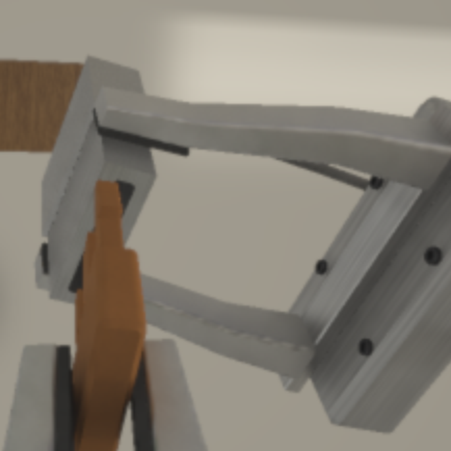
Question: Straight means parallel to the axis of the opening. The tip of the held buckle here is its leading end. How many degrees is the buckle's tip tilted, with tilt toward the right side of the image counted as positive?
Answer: 2°

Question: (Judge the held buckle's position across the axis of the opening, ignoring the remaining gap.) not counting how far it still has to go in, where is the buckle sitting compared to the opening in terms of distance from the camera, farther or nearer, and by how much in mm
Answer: nearer, 17 mm

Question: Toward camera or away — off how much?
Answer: 17 mm toward the camera.

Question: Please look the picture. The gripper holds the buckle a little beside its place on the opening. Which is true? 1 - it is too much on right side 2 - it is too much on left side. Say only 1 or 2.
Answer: 2

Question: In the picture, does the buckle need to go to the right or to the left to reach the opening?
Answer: It needs to go to the right.

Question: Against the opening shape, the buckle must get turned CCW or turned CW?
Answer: CW

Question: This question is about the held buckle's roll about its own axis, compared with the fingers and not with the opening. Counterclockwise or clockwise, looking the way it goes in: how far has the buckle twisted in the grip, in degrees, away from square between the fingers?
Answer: clockwise, 11 degrees

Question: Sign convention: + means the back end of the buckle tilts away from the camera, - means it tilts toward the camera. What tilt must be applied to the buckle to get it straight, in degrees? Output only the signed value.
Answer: +2
